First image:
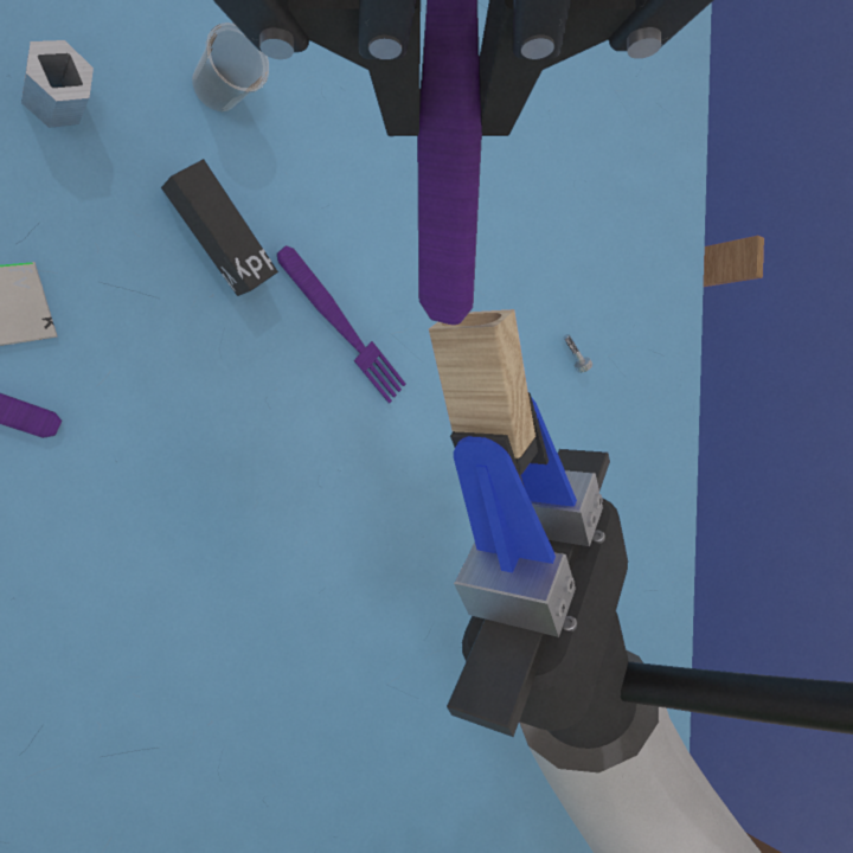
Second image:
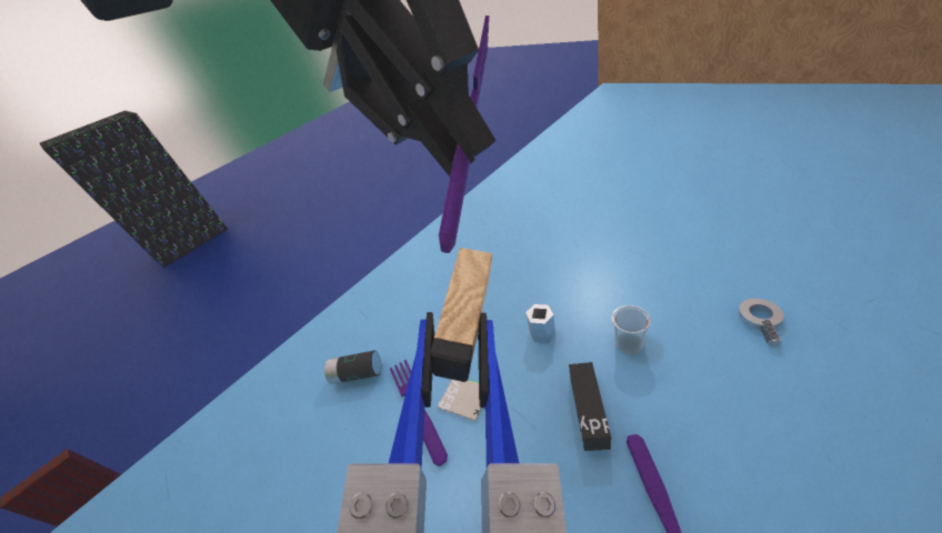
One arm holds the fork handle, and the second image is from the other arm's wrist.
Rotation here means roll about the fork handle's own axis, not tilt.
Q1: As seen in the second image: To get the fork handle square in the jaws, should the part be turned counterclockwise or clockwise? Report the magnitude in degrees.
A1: clockwise, 29°
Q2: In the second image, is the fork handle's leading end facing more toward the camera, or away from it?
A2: toward
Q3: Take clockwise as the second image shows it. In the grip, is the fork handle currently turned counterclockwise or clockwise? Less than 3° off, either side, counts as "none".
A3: counterclockwise
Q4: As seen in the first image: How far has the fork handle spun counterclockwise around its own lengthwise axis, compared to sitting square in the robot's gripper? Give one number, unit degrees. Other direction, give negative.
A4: -29
